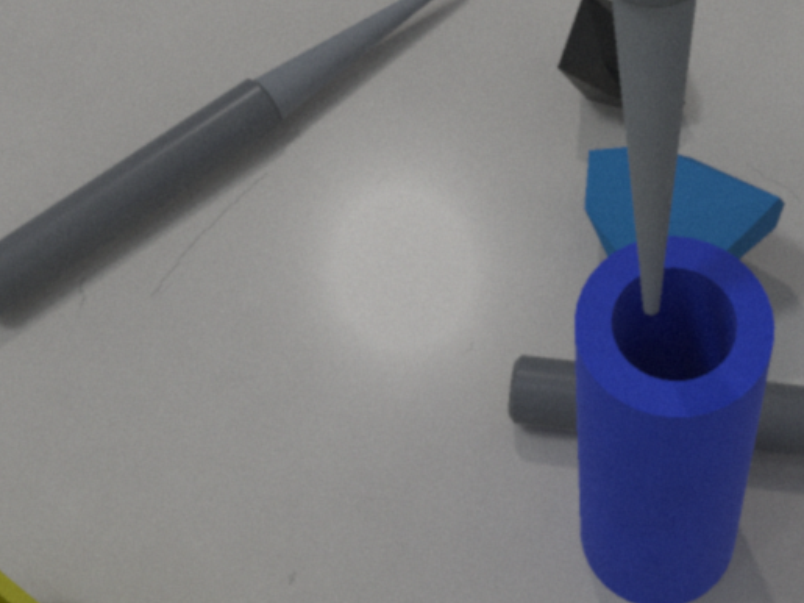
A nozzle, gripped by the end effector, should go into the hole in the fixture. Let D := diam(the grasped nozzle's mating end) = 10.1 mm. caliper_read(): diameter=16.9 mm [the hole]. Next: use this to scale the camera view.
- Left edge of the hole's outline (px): (611, 317)

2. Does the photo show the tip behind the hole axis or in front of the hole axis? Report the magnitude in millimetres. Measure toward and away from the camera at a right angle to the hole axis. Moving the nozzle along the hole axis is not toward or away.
Behind, 1.5 mm

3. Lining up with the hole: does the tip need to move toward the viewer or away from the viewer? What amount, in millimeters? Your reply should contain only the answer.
Toward, 1.5 mm
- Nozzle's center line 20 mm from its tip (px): (652, 194)
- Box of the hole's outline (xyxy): [611, 267, 737, 381]
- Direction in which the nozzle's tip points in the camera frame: [0.02, 0.83, 0.55]

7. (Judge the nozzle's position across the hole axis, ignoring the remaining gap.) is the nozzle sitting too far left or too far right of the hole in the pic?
too far left
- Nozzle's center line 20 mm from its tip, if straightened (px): (655, 231)

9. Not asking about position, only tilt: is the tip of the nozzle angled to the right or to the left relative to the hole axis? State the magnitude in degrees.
Right, 2 deg

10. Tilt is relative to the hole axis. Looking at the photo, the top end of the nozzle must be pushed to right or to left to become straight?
right
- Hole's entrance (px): (674, 322)
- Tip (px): (651, 309)

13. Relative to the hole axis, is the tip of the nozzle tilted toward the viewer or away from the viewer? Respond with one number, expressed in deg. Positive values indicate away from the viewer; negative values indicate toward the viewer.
-17

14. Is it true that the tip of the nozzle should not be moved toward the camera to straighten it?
Yes
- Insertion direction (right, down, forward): [0.02, 0.64, 0.77]
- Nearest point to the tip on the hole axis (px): (674, 321)
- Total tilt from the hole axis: 17 deg
